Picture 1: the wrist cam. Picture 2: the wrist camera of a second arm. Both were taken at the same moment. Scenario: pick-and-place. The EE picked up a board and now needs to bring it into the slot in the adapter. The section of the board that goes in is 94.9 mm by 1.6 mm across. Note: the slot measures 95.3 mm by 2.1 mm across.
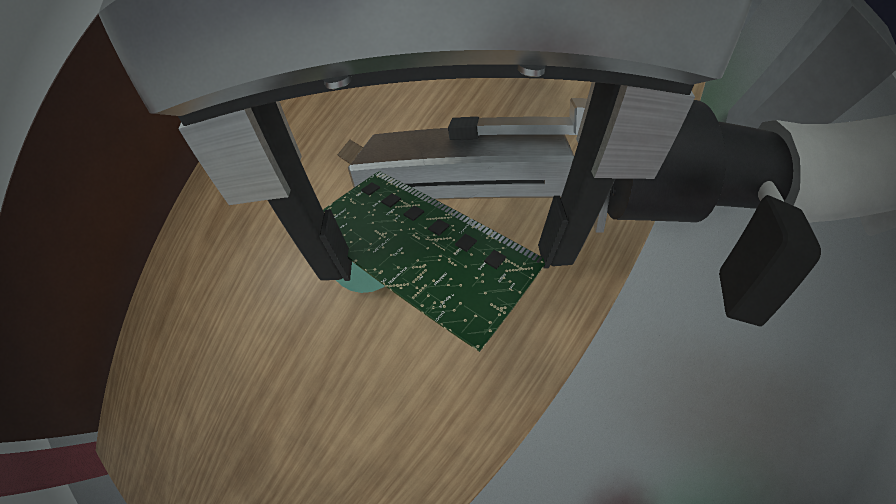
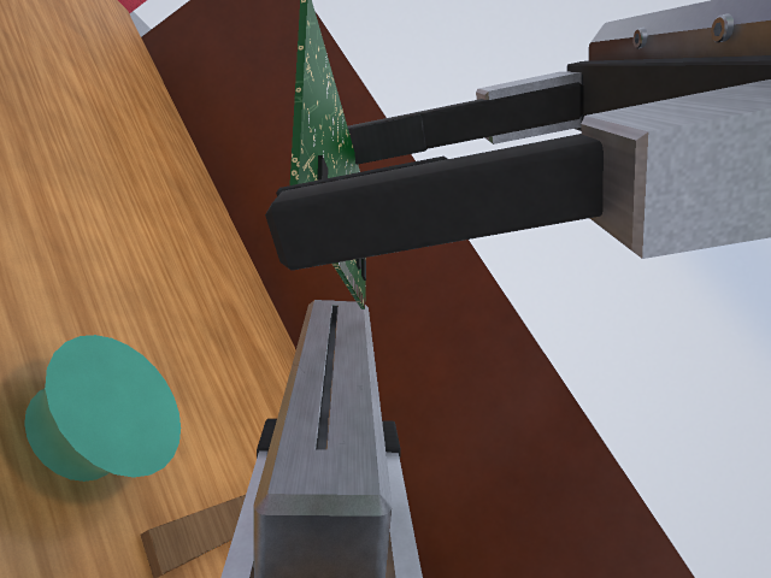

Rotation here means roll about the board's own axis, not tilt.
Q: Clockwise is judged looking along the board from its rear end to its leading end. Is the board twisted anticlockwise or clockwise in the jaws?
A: clockwise

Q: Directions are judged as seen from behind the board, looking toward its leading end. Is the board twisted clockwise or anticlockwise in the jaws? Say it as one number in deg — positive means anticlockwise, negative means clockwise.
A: -4

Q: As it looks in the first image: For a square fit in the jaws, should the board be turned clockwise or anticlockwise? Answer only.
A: anticlockwise
